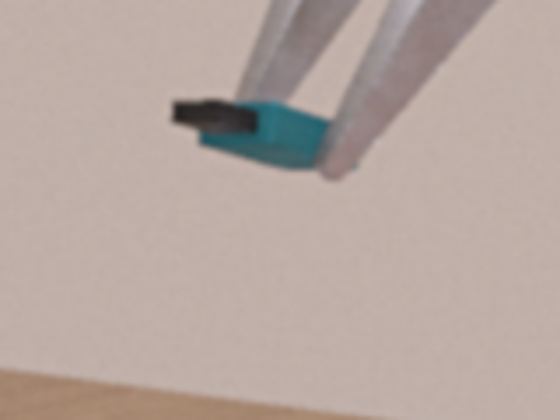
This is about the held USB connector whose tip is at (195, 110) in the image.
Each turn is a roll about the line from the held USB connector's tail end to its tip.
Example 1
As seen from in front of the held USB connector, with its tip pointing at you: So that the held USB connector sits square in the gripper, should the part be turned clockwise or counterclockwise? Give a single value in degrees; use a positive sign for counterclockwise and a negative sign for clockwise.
-12
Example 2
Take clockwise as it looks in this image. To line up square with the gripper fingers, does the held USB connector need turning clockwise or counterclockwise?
Clockwise
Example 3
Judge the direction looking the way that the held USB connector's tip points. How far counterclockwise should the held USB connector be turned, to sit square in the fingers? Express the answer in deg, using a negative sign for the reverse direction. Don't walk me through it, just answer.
12
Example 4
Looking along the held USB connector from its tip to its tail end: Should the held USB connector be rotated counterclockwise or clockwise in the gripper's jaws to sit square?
Clockwise
